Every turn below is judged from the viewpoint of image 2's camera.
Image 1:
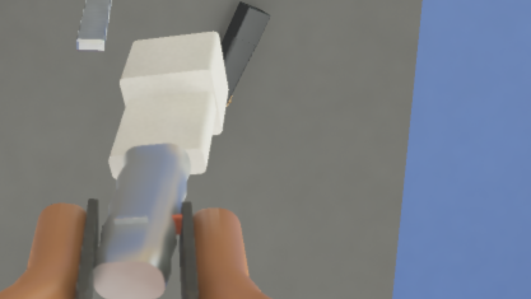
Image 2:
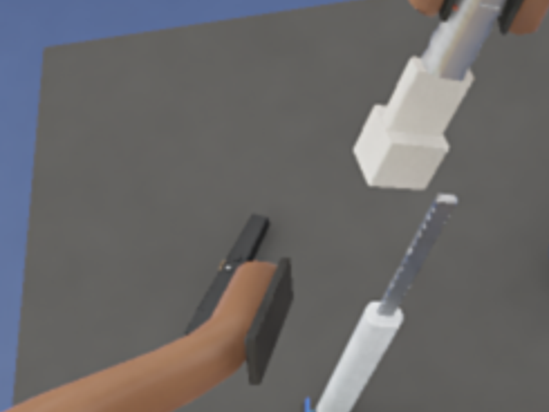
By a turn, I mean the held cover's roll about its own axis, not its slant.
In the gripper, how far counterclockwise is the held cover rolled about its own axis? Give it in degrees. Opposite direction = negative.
14

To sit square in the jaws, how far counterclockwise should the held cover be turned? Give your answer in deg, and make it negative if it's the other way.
-14

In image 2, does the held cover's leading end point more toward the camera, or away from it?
Away
